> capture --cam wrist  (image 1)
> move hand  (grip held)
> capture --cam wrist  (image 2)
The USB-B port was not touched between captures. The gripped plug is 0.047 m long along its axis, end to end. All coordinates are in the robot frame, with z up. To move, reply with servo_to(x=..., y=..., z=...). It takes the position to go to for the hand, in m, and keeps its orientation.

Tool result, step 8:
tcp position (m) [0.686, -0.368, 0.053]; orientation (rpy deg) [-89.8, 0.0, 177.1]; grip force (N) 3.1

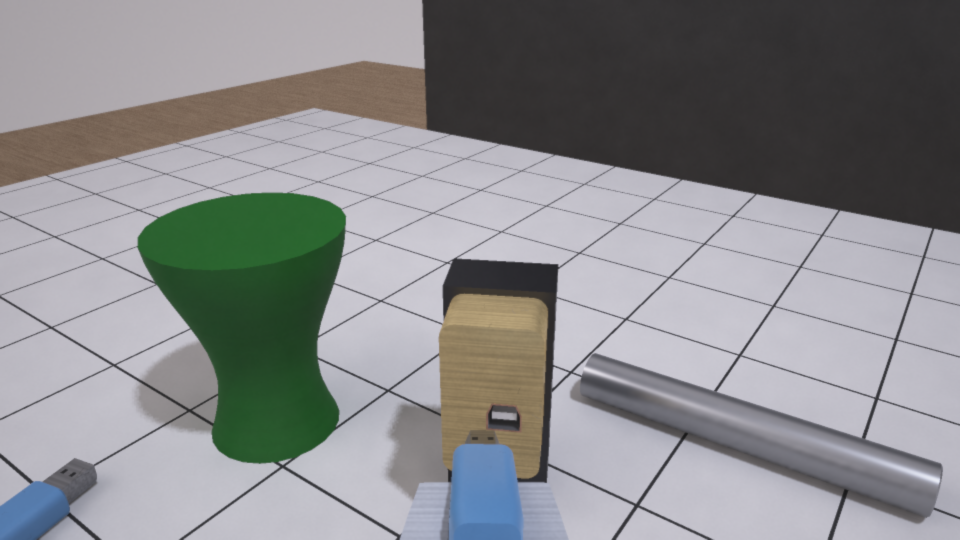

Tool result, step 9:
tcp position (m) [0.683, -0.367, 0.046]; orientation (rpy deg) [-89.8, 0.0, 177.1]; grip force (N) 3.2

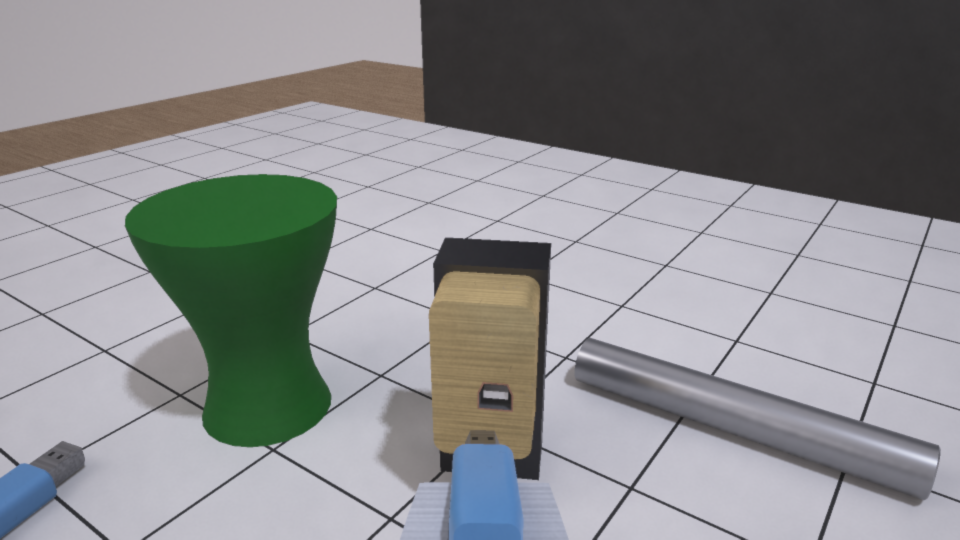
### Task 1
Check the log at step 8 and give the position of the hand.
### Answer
[0.686, -0.368, 0.053]
